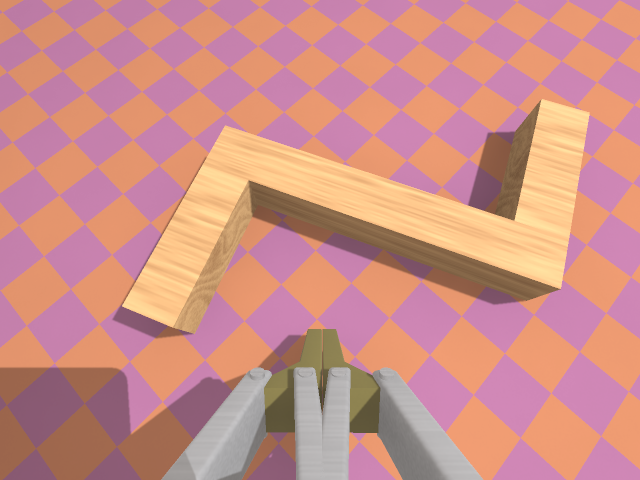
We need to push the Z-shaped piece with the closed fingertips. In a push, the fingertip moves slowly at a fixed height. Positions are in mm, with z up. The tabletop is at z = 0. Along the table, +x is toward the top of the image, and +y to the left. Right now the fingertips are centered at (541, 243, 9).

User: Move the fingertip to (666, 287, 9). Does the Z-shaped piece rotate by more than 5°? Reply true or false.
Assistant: true

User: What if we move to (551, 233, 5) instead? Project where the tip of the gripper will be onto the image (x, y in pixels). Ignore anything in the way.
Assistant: (343, 323)

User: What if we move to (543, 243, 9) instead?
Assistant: (320, 342)
